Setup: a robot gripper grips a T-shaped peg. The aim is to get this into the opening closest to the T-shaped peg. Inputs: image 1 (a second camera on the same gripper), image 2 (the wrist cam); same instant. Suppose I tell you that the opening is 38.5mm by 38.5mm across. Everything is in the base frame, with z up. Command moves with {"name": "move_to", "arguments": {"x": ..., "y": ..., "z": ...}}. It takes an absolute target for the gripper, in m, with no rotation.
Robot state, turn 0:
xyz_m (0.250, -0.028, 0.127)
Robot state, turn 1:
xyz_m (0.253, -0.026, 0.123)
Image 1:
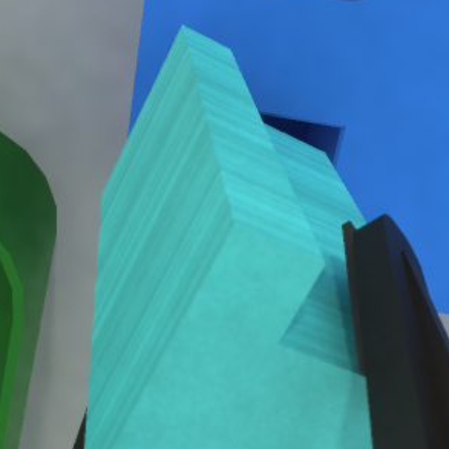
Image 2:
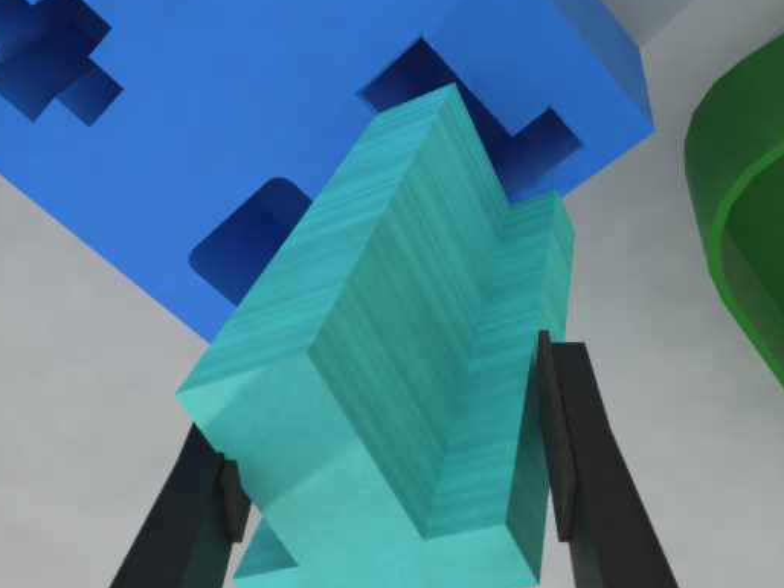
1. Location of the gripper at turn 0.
(0.250, -0.028, 0.127)
